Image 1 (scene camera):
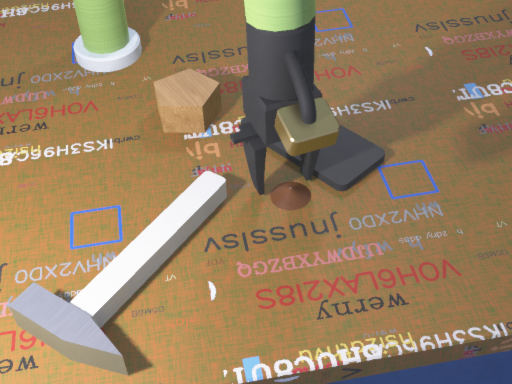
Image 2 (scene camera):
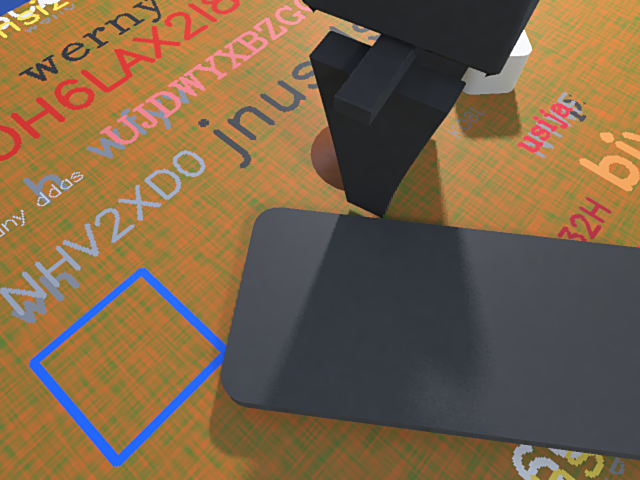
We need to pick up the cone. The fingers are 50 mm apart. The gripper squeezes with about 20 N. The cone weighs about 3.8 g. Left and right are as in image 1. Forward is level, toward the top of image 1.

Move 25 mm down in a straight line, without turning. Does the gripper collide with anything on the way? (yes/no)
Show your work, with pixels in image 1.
Path of the gripper's tip: (282, 182) to (282, 199)
Height above the table: 4 mm to -21 mm
After 4 mm, a finger hits the table at (306, 184).
Answer: yes
